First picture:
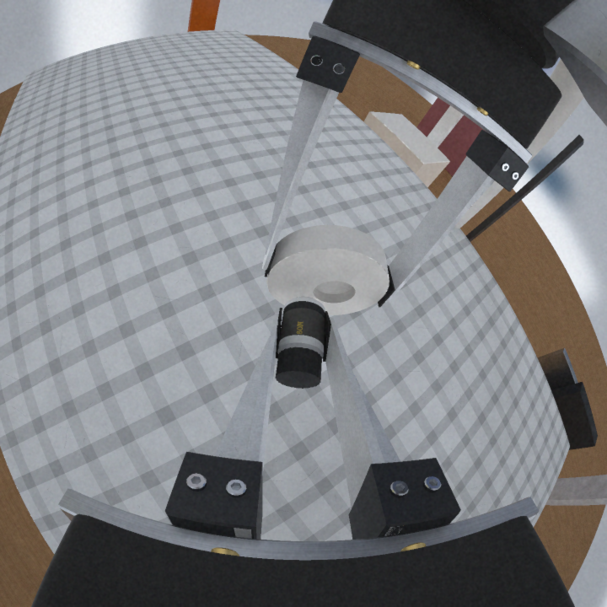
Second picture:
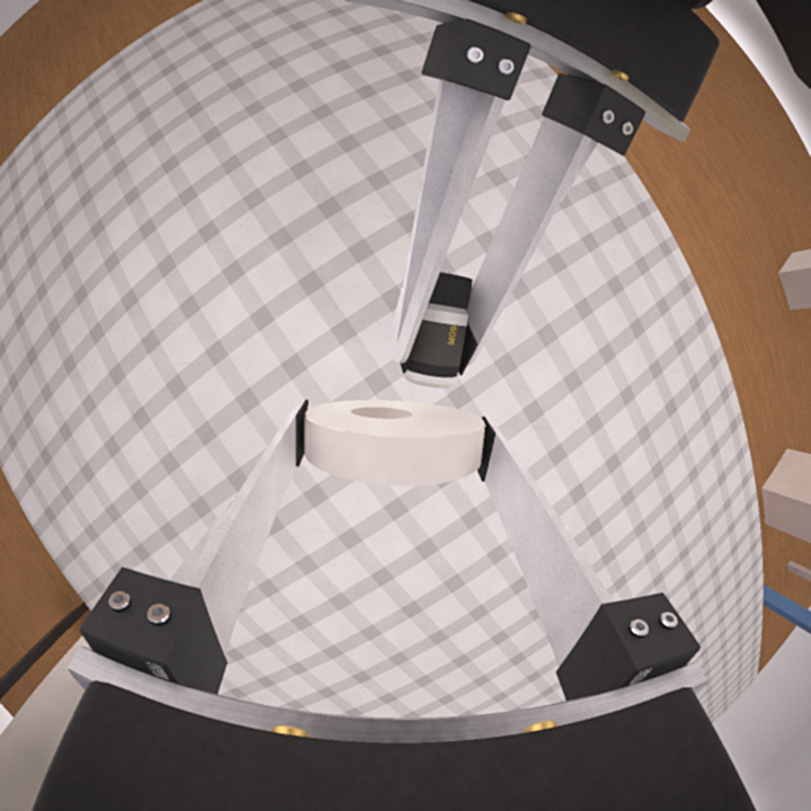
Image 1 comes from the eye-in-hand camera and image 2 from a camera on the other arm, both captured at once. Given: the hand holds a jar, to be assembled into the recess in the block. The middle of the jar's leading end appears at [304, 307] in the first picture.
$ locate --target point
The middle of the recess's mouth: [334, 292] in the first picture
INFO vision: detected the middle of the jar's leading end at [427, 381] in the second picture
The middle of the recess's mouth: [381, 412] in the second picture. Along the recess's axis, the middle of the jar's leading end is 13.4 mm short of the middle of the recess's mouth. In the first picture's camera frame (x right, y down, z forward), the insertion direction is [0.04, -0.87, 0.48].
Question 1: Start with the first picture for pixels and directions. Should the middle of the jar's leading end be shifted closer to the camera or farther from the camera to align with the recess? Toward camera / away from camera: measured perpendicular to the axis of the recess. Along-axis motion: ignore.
farther
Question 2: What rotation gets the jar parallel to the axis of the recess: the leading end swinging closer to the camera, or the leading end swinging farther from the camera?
closer
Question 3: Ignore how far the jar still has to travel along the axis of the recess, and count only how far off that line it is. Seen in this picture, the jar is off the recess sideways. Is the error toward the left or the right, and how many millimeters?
Toward the left, 16.7 mm
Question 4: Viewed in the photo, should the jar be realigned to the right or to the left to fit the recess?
Right
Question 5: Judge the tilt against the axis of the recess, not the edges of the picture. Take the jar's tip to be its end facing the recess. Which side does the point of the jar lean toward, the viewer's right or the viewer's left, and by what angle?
The viewer's right, 2°
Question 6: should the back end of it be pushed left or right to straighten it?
right
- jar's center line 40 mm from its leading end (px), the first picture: [298, 374]
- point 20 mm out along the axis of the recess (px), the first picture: [334, 323]
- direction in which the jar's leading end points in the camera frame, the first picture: [0.08, -0.79, 0.61]
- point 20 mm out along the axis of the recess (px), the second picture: [384, 362]
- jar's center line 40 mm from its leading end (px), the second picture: [444, 282]
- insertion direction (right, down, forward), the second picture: [-0.06, 0.98, 0.16]
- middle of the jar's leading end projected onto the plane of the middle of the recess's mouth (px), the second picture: [425, 414]
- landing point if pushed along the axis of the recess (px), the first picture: [305, 286]
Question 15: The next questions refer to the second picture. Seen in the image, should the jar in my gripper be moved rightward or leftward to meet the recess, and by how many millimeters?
Leftward, 17.8 mm
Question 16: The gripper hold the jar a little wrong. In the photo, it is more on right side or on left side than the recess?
Right side
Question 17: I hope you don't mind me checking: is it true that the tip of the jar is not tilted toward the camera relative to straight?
Yes
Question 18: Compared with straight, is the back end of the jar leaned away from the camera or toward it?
Toward the camera
